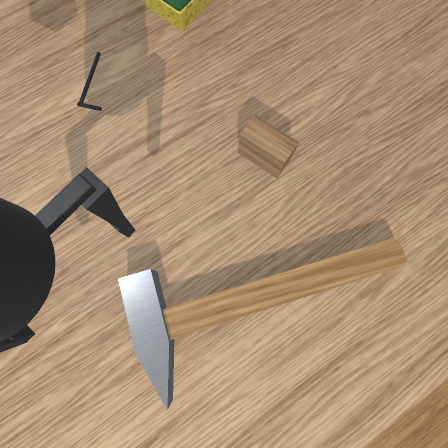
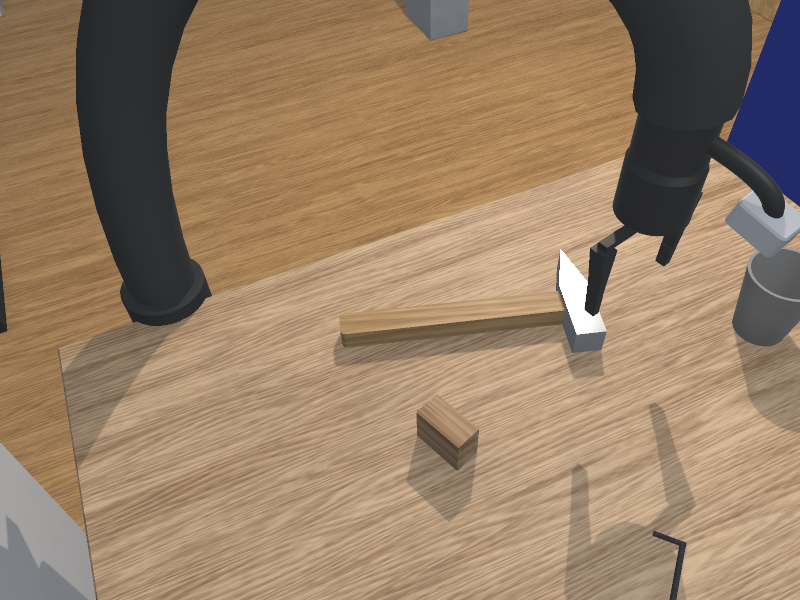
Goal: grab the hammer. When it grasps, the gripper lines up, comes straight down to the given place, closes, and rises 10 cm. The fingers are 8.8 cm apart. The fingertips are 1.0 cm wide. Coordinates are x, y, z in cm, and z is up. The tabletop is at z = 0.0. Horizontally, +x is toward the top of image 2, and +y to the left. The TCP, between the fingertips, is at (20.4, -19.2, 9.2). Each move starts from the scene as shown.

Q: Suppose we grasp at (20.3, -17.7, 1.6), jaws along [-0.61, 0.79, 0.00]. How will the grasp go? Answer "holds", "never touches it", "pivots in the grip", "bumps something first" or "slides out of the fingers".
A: slides out of the fingers

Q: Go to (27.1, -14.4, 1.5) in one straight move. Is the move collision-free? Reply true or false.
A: false

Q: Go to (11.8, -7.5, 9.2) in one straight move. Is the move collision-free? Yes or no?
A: Yes

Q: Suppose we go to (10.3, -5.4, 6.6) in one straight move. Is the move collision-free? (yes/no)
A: yes

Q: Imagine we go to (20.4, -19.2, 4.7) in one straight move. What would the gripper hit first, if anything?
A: Nothing
